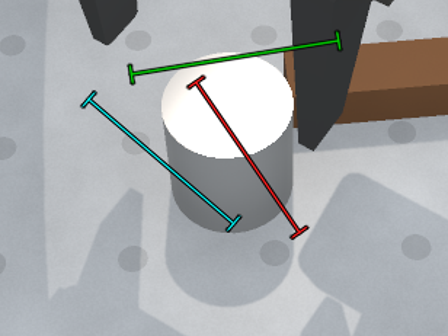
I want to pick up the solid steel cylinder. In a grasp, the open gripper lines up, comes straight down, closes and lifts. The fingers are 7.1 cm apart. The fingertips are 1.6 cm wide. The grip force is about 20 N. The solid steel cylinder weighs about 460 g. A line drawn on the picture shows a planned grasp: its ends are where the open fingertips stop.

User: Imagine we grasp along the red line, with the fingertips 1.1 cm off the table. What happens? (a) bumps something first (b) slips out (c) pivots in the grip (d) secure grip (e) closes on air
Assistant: d
